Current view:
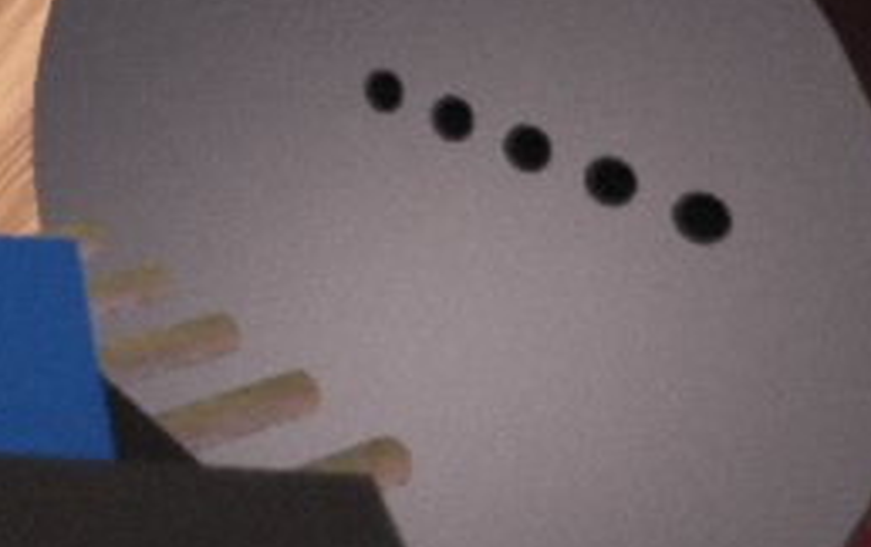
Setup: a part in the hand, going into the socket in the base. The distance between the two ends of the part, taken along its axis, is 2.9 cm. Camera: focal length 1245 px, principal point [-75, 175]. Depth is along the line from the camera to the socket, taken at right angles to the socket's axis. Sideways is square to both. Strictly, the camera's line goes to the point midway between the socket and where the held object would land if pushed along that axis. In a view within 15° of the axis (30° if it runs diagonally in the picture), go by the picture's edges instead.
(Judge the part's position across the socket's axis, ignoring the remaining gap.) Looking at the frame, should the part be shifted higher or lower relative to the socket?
Higher
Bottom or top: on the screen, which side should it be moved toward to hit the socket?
top
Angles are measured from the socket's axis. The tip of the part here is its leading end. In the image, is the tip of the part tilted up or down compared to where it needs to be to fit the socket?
down
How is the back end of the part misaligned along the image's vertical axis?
Tilted up
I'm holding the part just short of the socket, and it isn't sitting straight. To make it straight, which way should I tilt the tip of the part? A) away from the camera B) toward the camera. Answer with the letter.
A
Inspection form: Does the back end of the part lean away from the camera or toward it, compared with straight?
The back end leans 5.8° away from the camera.
